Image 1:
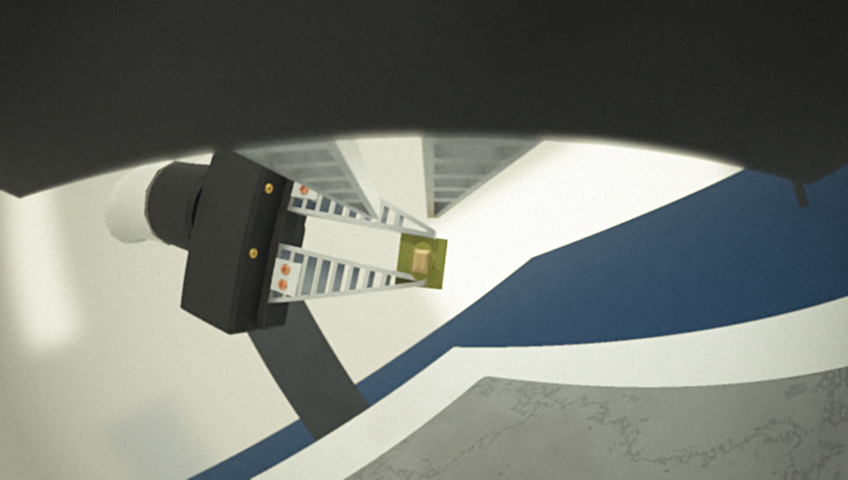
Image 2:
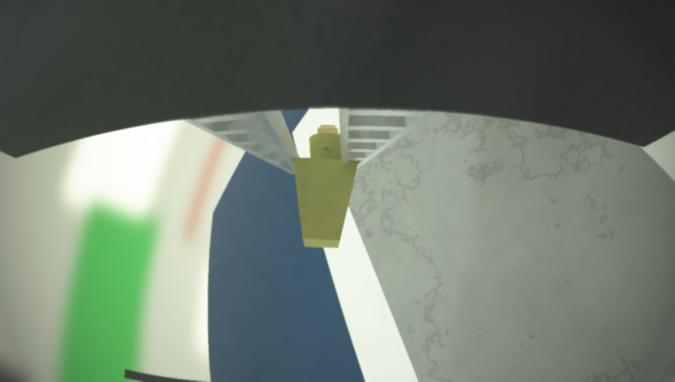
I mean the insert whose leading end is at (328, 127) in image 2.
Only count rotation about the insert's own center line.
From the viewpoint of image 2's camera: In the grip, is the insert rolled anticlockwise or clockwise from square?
Clockwise
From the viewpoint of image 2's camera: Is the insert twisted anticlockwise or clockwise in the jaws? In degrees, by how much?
Clockwise, 5.0°
